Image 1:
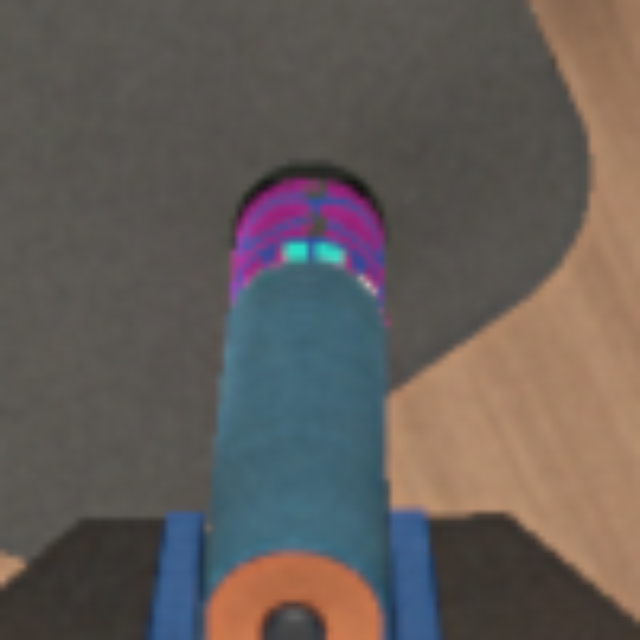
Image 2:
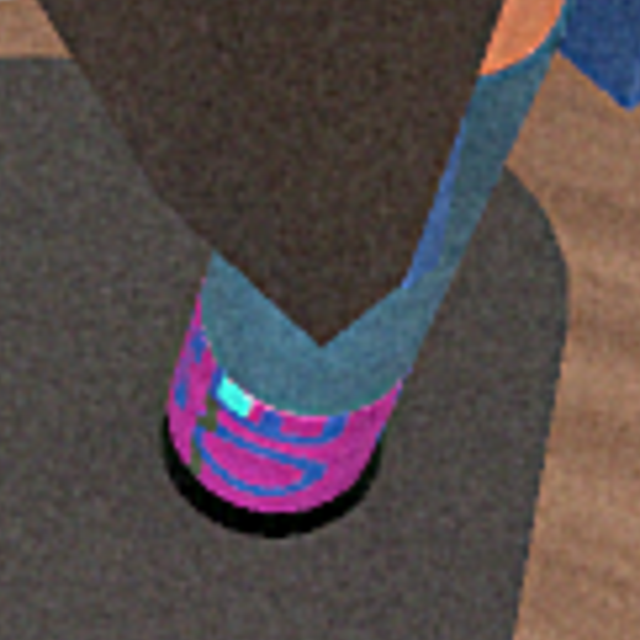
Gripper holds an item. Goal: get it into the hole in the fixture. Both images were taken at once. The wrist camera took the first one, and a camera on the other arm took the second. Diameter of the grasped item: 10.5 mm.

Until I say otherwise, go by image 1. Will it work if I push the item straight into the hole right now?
Not yet. Swing the item's back end 10° toward the viewer, pivoting on its tip. Then slide it straight in.
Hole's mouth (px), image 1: (310, 235)
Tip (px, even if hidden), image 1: (310, 243)
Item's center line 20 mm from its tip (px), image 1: (304, 391)
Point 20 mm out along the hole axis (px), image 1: (310, 331)
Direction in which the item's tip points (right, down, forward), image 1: [0.02, -0.50, 0.87]
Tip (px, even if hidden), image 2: (272, 415)
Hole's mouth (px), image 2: (271, 441)
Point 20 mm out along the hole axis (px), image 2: (294, 210)
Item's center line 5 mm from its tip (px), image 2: (288, 374)
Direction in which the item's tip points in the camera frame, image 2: [-0.03, 0.30, 0.95]
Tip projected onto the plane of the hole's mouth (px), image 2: (269, 439)
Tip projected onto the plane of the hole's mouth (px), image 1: (310, 233)
